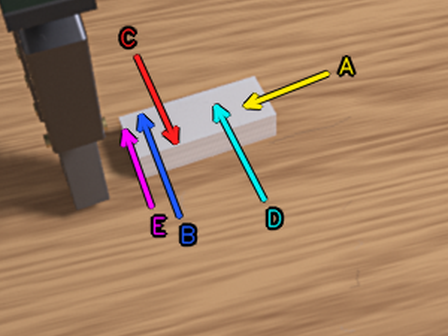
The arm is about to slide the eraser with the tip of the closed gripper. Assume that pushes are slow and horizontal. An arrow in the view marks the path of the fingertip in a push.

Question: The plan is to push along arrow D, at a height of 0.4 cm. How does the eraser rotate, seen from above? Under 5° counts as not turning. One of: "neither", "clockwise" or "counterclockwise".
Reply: counterclockwise
